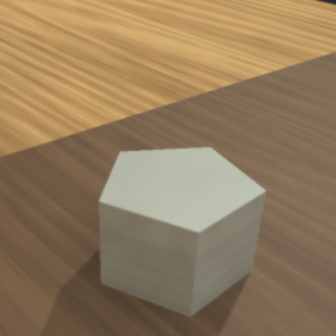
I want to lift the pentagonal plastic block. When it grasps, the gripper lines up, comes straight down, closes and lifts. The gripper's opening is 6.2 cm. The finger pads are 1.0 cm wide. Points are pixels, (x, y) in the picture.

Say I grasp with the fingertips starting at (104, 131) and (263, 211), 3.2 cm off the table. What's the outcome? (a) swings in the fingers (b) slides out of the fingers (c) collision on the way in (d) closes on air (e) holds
d
